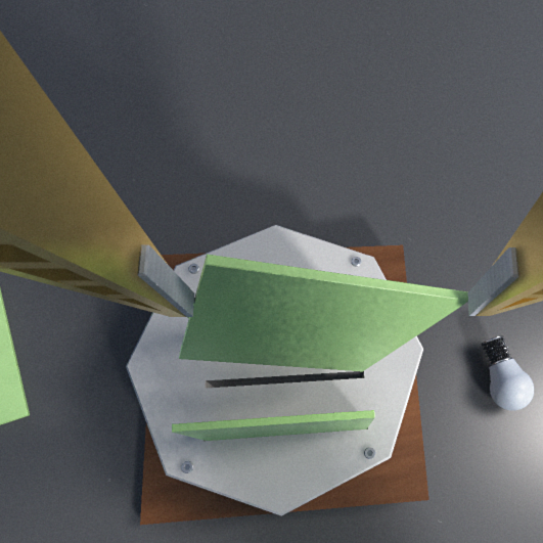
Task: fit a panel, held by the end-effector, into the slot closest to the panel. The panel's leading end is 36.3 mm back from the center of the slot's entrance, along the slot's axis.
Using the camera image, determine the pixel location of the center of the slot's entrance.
(285, 379)
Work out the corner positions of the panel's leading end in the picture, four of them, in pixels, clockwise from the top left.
(180, 351), (361, 365), (361, 371), (179, 359)
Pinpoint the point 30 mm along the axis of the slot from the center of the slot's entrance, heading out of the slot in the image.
(278, 365)
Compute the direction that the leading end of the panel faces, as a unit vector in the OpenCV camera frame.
[-0.40, 0.37, 0.84]
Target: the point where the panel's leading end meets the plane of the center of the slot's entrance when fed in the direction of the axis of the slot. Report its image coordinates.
(286, 379)
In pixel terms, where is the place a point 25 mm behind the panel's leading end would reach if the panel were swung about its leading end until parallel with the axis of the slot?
(268, 346)
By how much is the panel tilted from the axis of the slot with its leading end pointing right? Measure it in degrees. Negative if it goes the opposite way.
-19
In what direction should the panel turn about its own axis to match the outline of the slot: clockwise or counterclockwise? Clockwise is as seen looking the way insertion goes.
counterclockwise
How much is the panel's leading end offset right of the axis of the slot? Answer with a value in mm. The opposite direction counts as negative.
0.2
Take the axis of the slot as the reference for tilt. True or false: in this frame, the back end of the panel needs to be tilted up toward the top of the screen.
False
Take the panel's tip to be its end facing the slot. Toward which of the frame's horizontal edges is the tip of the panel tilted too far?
Toward the bottom edge
